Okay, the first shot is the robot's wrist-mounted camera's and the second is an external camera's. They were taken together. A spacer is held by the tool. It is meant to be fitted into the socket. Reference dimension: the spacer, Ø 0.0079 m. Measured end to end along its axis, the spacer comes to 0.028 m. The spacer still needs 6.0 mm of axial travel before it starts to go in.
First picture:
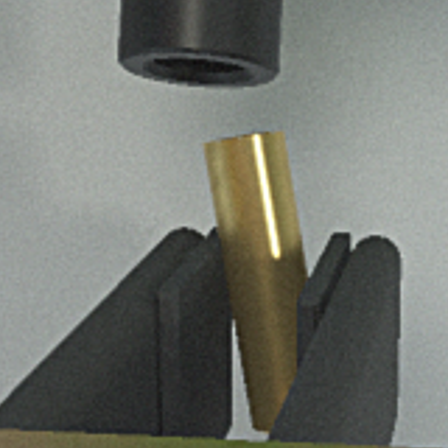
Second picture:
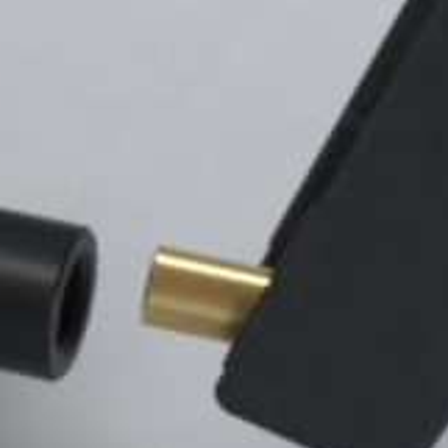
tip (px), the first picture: [243, 136]
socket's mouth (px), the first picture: [198, 71]
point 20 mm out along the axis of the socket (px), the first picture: [187, 281]
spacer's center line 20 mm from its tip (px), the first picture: [278, 341]
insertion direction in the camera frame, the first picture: [0.04, -1.00, 0.05]
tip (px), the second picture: [148, 284]
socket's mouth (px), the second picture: [74, 305]
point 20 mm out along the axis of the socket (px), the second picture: [278, 349]
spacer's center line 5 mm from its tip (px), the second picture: [200, 295]
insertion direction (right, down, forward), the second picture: [-0.95, -0.19, 0.25]
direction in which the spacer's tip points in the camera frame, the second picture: [-0.97, -0.22, -0.05]
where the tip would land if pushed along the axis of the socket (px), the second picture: [89, 271]
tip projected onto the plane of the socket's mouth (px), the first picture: [246, 73]

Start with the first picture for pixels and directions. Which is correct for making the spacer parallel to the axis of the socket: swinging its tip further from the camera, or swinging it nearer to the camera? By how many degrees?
further, 12 degrees

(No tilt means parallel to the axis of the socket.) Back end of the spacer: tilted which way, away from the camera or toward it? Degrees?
Away from the camera, 12°

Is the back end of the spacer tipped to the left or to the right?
right

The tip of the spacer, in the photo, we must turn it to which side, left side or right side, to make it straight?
right
